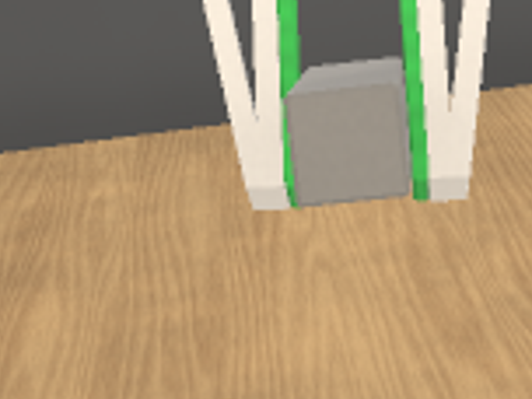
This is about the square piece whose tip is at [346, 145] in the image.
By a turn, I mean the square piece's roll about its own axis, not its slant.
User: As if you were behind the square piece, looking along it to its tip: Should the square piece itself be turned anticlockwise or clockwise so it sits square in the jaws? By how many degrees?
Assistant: Anticlockwise, 3 degrees
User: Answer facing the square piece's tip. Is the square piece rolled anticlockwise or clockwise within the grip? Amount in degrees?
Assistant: Anticlockwise, 3 degrees
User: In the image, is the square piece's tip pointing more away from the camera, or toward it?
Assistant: Toward
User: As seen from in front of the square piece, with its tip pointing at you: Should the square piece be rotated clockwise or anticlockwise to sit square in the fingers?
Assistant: Clockwise
